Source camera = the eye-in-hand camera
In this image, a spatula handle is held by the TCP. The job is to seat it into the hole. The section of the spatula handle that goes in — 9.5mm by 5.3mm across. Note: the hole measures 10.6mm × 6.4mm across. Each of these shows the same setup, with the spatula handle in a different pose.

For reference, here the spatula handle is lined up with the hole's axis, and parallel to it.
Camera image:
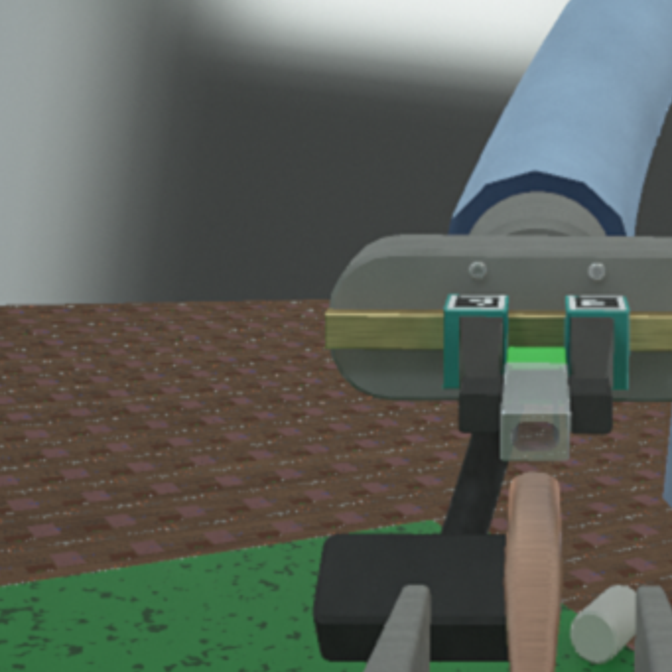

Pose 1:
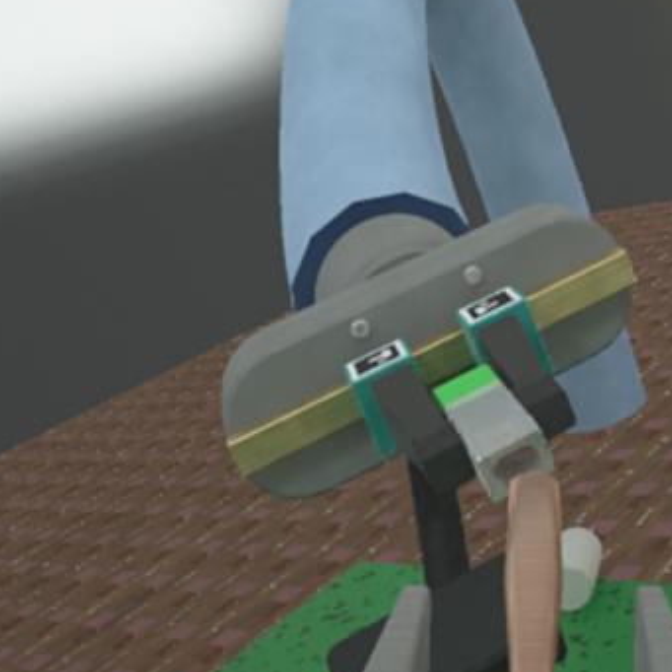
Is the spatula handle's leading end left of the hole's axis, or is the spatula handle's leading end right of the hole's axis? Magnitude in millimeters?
1.5 mm left
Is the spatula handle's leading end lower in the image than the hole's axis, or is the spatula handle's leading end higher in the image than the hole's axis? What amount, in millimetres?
3.9 mm higher
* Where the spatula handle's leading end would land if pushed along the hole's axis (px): (510, 447)

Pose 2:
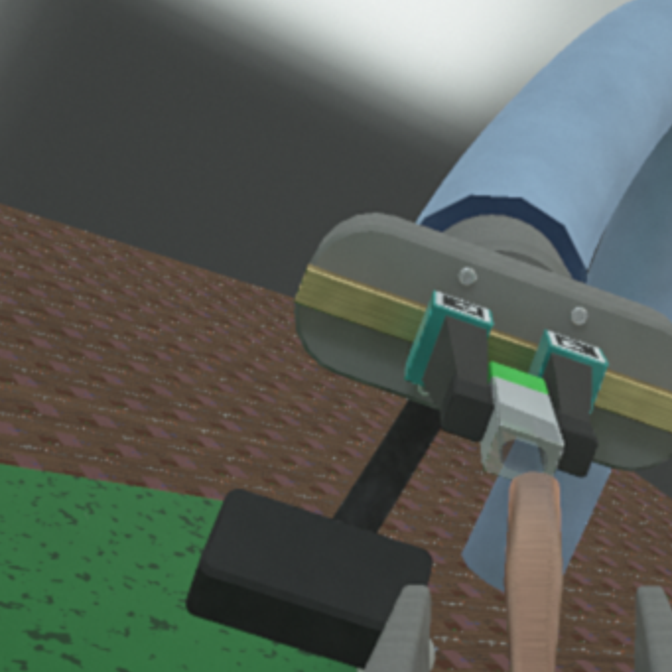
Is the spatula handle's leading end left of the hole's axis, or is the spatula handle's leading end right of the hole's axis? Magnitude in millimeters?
1.2 mm right
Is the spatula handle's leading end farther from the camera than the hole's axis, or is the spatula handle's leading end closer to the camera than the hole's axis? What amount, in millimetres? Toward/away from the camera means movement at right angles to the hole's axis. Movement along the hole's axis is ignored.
2.4 mm closer
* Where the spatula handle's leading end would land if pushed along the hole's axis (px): (527, 445)

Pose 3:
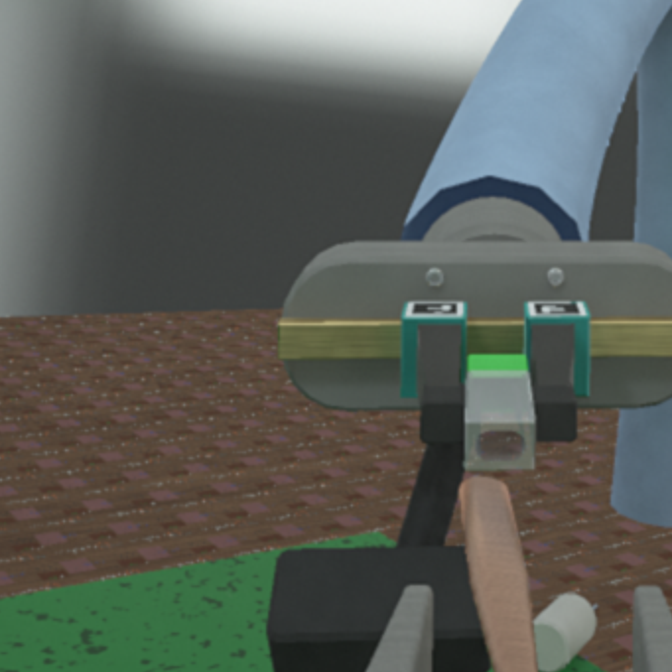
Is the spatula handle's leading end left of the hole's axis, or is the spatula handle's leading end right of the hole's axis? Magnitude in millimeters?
3.9 mm left
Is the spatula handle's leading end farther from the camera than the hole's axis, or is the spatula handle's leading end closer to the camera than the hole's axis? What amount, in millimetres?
0.4 mm farther
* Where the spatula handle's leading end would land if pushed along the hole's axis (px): (481, 448)

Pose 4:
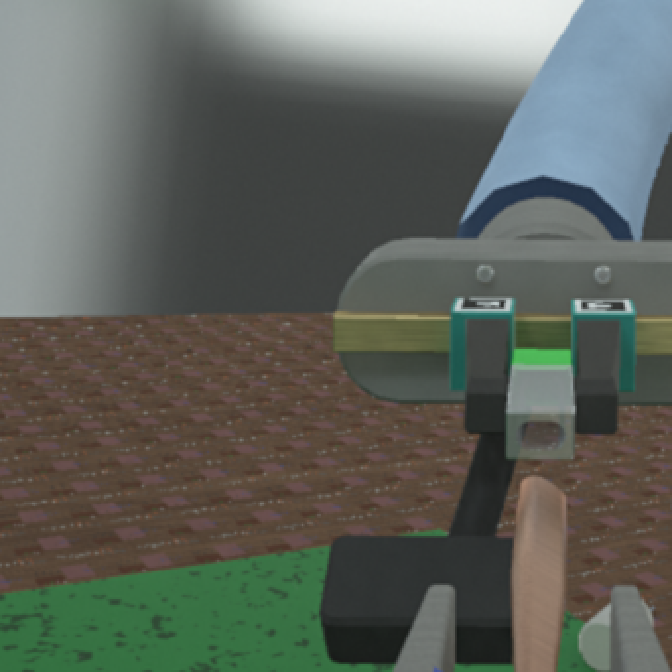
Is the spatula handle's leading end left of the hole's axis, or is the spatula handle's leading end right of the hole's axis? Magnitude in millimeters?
0.7 mm right
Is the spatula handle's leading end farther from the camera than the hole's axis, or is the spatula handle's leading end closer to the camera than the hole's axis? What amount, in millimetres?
1.3 mm farther
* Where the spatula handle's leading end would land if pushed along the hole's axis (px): (543, 441)

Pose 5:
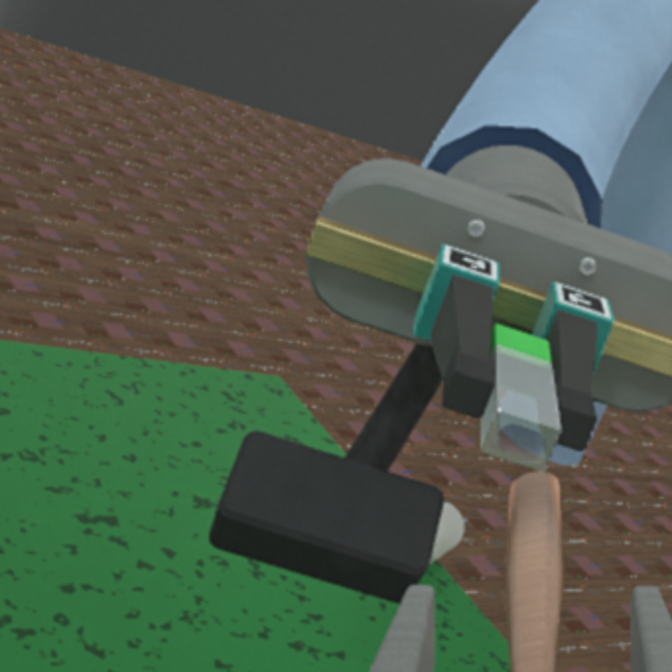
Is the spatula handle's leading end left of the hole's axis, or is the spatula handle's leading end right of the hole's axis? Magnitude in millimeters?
2.2 mm right
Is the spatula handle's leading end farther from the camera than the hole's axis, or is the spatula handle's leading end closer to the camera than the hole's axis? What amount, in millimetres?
3.9 mm closer
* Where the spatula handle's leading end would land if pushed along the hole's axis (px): (529, 423)

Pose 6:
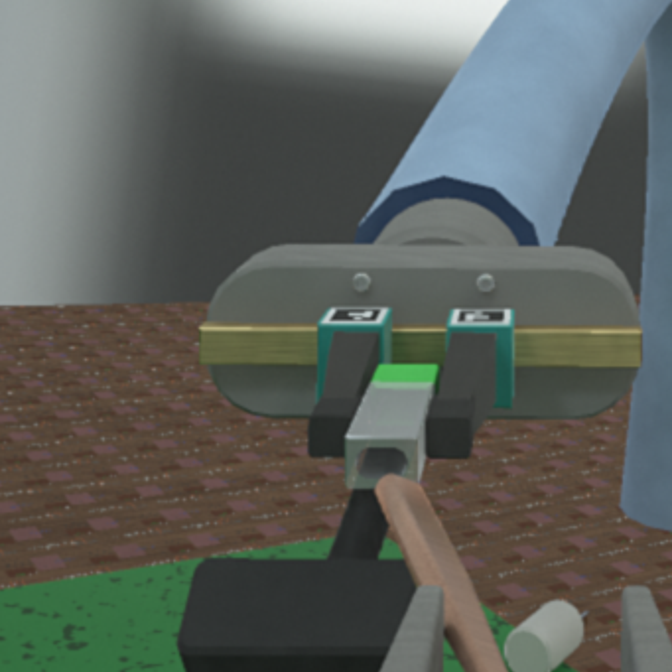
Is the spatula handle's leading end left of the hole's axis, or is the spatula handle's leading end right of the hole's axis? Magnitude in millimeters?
4.0 mm right
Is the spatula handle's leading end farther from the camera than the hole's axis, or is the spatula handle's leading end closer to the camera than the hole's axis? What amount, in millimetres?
1.8 mm closer
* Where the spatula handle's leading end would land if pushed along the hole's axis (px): (402, 460)

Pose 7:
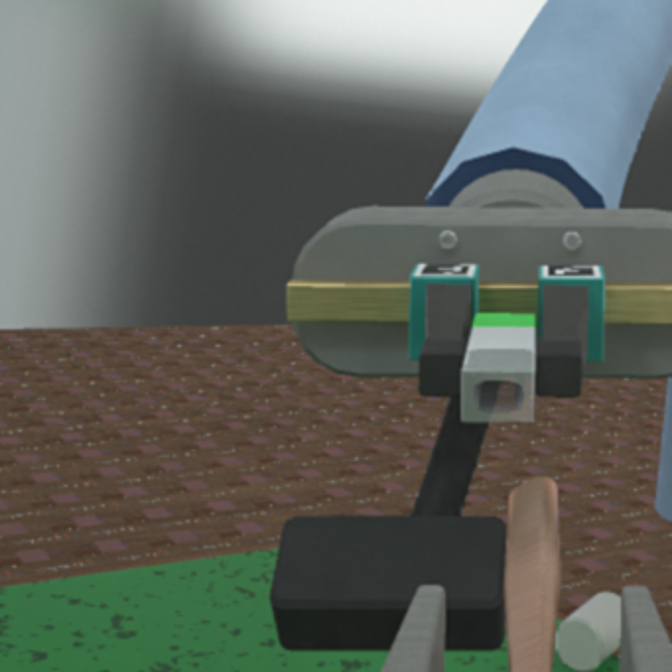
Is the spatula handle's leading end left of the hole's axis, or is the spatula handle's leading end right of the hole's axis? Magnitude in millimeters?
8.2 mm right
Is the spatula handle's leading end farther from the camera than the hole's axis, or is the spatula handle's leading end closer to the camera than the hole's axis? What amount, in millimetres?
14.5 mm farther
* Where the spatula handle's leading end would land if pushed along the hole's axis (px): (533, 470)
